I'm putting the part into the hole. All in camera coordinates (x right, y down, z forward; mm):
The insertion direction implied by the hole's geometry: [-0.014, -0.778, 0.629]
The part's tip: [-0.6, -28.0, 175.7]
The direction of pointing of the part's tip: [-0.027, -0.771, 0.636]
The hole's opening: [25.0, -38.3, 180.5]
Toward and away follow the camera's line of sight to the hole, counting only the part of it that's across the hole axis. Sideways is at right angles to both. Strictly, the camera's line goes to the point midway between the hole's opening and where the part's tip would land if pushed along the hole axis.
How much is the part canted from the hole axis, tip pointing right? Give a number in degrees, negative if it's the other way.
-1

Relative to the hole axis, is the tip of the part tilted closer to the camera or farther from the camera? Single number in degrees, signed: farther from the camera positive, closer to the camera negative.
0

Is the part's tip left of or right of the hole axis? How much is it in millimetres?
left, 26 mm
